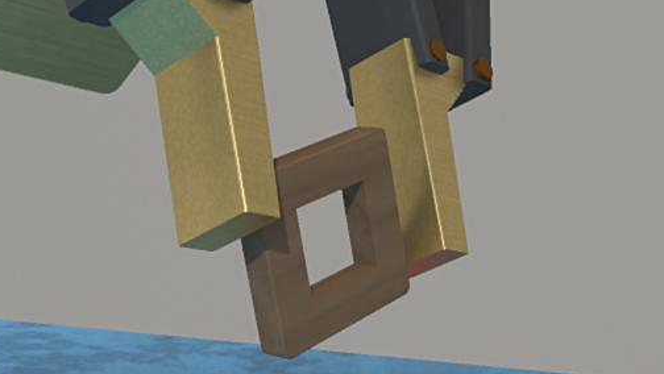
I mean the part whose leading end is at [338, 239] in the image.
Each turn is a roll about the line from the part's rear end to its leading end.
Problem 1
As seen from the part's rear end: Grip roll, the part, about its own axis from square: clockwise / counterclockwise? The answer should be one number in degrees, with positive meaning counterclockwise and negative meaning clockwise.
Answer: -27
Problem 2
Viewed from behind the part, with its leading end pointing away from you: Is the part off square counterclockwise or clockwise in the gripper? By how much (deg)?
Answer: clockwise, 27°
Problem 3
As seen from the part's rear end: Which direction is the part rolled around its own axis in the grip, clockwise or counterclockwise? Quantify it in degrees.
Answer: clockwise, 27°
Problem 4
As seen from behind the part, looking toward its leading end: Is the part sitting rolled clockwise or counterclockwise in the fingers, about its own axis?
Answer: clockwise
